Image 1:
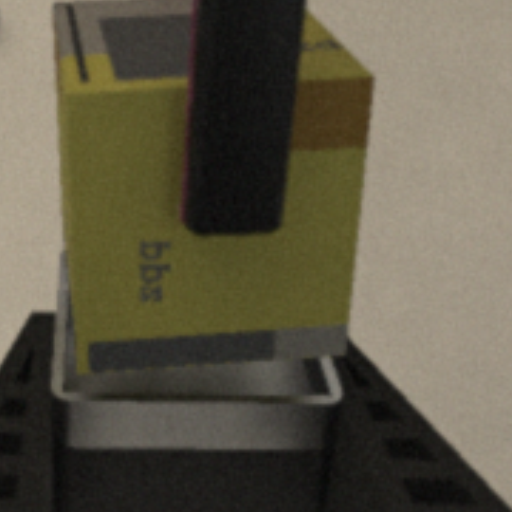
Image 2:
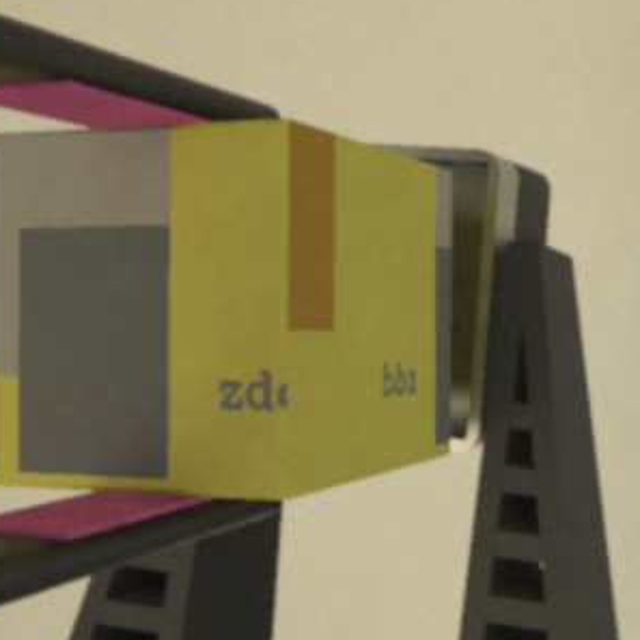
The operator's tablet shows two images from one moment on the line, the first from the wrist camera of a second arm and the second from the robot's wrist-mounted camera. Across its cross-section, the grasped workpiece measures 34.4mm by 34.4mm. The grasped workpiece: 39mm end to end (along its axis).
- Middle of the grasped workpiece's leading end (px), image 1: [188, 291]
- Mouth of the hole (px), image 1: [185, 315]
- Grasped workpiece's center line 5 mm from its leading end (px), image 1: [189, 262]
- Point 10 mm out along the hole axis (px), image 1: [189, 257]
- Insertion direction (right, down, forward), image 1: [-0.01, 0.91, 0.42]
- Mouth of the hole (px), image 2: [349, 290]
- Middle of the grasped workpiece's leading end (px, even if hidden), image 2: [325, 312]
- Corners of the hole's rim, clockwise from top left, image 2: [237, 147], [488, 161], [466, 440], [217, 411]
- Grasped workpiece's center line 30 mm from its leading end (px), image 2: [179, 310]
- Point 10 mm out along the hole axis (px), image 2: [313, 289]
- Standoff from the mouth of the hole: 6.1 mm
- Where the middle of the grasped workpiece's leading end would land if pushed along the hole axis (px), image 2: [346, 312]
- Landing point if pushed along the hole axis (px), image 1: [186, 326]
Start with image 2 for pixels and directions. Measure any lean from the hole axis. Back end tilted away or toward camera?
away
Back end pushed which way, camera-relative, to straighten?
Toward the camera.
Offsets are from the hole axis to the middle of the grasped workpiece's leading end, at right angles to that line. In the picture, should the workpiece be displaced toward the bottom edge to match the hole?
No
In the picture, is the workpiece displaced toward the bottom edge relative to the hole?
Yes
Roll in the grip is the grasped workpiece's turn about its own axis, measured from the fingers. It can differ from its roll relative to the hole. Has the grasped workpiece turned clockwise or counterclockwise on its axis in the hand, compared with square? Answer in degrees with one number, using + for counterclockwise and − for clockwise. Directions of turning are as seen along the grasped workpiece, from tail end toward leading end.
0
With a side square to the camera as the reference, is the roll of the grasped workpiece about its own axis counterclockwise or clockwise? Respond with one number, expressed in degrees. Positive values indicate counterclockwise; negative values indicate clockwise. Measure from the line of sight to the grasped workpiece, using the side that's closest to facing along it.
1
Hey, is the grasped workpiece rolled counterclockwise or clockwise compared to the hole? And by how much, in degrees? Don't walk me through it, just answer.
Counterclockwise, 5°
